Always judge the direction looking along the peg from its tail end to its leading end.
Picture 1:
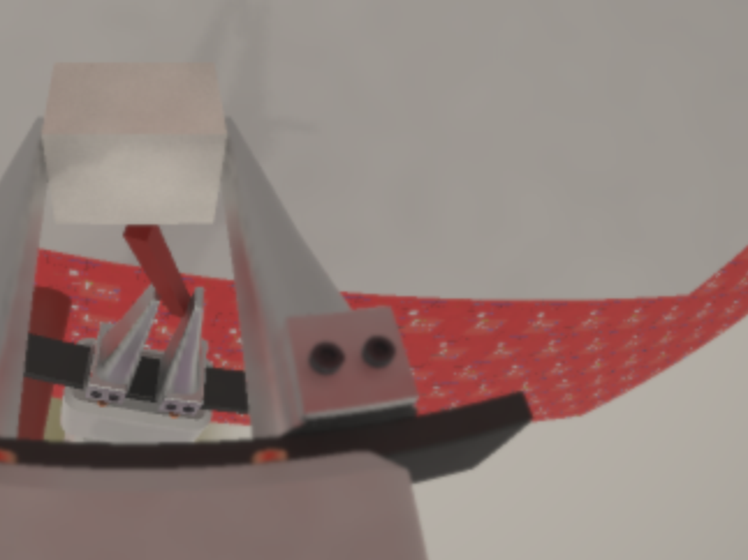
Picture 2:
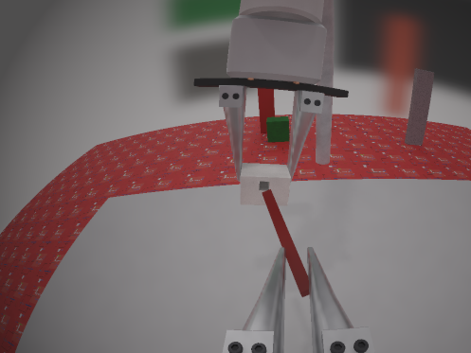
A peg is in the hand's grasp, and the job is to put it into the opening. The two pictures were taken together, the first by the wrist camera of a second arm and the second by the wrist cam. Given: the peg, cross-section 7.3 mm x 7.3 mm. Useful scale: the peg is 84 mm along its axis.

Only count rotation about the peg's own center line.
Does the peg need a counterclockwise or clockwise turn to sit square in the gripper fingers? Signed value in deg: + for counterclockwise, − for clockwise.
-10
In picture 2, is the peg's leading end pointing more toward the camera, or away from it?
away
